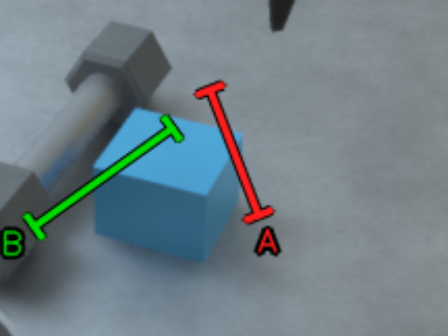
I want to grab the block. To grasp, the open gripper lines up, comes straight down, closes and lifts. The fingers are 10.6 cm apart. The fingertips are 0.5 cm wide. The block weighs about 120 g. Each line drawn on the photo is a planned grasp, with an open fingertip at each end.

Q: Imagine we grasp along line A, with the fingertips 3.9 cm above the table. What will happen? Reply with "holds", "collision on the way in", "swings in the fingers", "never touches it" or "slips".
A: slips
